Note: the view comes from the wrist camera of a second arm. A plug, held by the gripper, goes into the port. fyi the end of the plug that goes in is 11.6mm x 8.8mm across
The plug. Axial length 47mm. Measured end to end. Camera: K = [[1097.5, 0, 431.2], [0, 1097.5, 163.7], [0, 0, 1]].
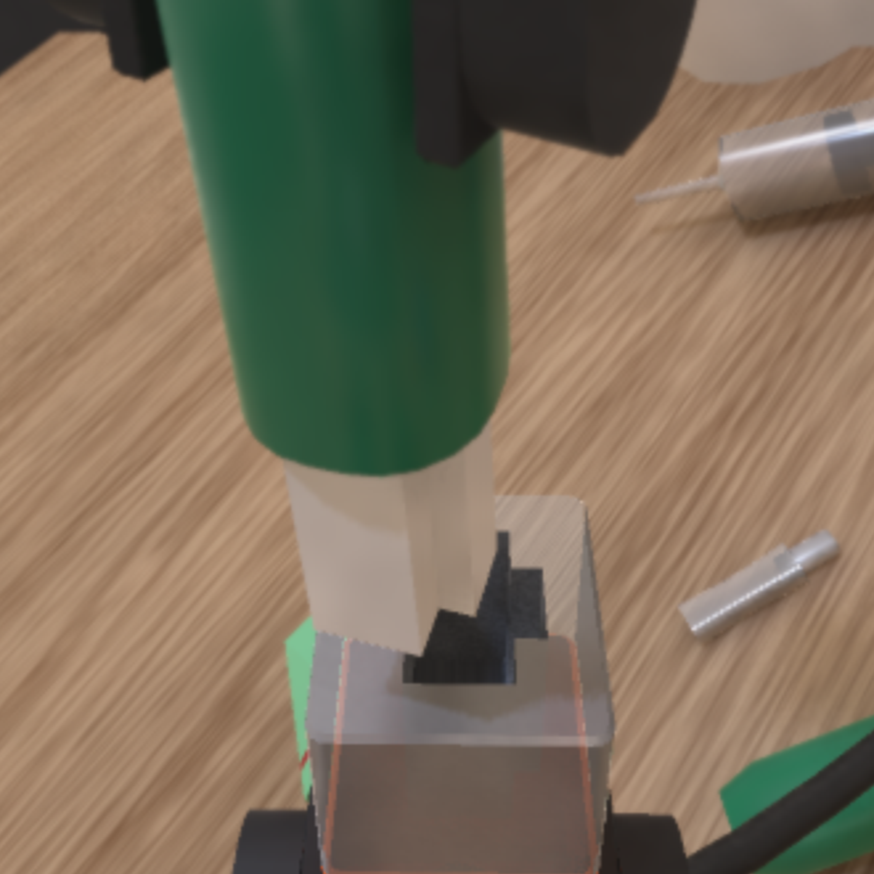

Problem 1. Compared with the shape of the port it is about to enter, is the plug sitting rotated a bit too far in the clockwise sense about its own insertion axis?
Yes
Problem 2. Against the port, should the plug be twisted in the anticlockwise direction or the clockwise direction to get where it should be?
anticlockwise
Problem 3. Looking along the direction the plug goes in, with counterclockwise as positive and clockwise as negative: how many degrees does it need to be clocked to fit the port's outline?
16.8°
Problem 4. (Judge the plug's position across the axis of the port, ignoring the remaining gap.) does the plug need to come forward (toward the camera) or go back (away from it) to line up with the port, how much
back, 3.3 mm
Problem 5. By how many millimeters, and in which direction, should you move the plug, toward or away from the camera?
3.3 mm away from the camera
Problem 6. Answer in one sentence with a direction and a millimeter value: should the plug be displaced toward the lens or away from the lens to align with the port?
It should be displaced 3.3 mm away from the lens.
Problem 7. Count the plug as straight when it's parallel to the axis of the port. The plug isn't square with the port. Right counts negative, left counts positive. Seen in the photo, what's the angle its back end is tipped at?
2.9°
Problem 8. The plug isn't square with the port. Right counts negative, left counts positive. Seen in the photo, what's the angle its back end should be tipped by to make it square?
-2.9°
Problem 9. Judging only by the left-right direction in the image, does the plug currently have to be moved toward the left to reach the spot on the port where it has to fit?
No
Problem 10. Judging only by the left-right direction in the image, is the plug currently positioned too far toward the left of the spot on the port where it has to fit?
Yes
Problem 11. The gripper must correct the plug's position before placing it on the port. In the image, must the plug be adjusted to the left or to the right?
To the right
